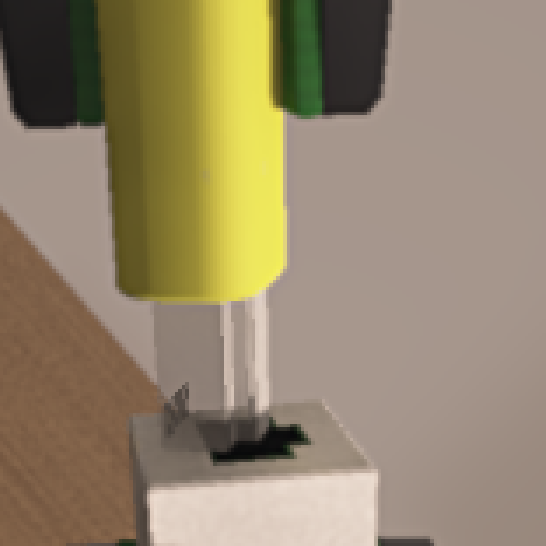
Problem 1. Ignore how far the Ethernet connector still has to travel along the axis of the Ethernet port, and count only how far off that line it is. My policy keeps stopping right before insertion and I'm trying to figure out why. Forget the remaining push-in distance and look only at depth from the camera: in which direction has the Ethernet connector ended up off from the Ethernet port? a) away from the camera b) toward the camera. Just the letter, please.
a

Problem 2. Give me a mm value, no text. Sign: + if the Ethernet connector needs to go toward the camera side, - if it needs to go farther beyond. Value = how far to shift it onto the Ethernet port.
2

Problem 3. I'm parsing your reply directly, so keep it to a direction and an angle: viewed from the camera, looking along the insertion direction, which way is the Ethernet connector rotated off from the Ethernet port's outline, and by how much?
clockwise 24°

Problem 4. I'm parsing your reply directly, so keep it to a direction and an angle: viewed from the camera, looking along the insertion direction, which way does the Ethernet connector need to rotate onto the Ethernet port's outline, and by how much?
counterclockwise 24°

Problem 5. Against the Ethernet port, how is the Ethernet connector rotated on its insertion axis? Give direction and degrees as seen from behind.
Clockwise 24°

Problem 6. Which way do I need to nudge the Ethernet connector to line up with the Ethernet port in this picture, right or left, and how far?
Right, 3 mm

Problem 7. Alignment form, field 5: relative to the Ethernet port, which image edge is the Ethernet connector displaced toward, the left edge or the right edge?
Left edge
